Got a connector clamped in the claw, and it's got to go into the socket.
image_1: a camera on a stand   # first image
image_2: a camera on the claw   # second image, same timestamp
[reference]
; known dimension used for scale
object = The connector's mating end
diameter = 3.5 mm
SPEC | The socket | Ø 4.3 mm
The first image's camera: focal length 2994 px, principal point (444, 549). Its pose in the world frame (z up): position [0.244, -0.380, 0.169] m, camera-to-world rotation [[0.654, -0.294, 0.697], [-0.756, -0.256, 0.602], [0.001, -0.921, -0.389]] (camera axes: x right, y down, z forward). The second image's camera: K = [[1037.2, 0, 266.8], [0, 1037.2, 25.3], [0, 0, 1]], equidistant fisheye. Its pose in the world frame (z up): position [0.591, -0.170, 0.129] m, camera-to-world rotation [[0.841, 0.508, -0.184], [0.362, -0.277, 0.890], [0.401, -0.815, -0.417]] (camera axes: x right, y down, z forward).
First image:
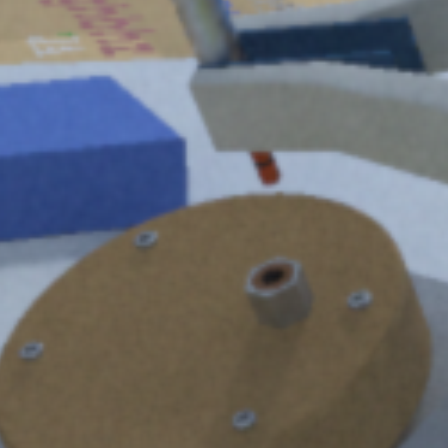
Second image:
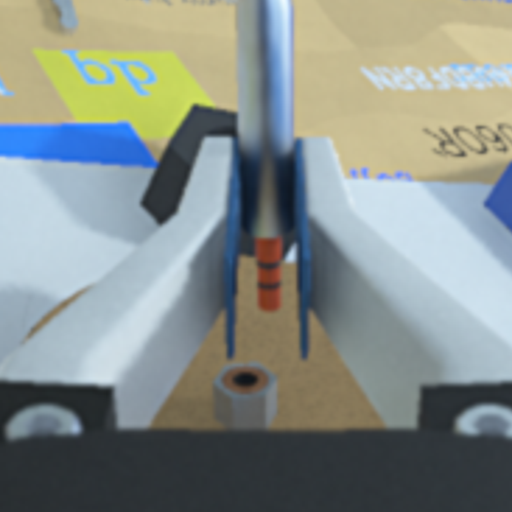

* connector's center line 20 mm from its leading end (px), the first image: (232, 83)
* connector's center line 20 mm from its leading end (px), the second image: (267, 187)
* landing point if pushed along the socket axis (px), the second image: (269, 397)
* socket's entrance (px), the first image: (272, 276)
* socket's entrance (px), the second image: (245, 379)
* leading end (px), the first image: (272, 181)
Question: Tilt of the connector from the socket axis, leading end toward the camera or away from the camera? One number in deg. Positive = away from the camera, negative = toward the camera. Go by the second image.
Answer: 0
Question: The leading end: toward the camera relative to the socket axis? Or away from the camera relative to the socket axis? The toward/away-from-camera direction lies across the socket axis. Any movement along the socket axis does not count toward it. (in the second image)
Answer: toward
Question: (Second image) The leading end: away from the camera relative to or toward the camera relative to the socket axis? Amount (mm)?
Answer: 4.6 mm toward
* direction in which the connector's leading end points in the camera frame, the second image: [0.02, 0.95, 0.30]
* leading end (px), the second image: (269, 307)
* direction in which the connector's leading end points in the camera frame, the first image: [0.28, 0.69, 0.66]
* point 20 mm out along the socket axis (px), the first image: (233, 181)
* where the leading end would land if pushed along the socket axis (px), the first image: (304, 260)
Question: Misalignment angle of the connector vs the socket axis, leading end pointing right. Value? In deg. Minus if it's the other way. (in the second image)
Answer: 1
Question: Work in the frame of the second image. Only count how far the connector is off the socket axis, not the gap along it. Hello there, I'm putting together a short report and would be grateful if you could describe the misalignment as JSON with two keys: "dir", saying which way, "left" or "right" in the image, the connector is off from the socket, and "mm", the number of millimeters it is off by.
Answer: {"dir": "right", "mm": 3.7}
